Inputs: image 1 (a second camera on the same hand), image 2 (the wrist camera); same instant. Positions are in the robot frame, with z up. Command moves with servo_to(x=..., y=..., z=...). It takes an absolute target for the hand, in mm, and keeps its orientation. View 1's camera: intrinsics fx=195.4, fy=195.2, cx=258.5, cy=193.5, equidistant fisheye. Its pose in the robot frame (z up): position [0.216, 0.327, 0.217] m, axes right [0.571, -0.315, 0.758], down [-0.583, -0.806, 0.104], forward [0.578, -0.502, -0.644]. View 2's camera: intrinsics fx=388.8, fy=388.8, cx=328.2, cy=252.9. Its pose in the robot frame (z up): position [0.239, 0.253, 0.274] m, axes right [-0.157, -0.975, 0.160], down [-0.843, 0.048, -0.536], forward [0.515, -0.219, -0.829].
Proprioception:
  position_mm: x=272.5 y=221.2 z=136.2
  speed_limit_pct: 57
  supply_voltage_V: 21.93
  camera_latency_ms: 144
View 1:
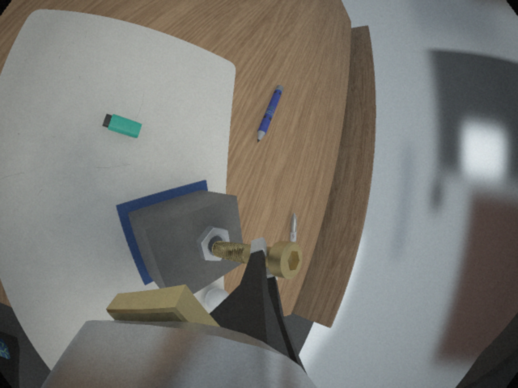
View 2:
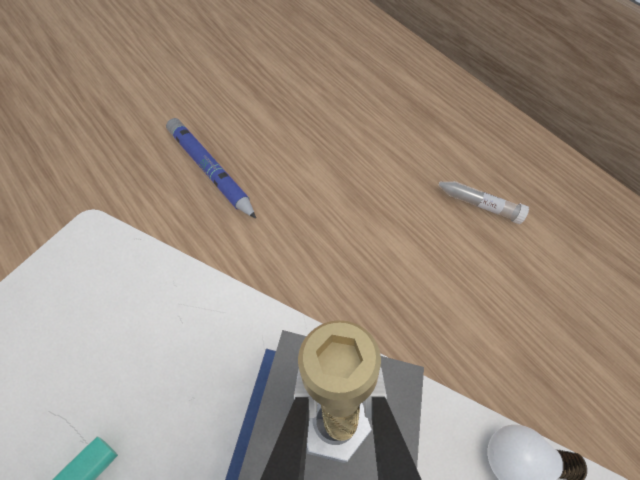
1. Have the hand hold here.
servo_to(x=272.5, y=221.2, z=136.2)

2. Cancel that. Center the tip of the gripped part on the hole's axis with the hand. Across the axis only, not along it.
servo_to(x=274.3, y=223.3, z=136.2)
